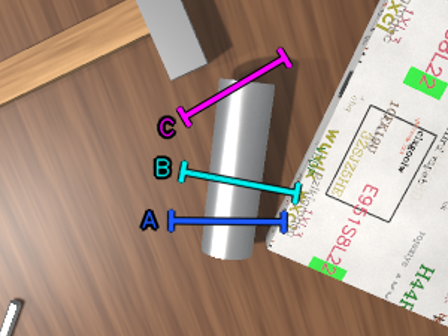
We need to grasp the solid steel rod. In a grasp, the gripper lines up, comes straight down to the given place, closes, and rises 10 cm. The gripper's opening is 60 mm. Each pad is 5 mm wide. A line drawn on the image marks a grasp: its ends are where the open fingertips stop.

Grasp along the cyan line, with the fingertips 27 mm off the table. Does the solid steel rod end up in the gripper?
No.
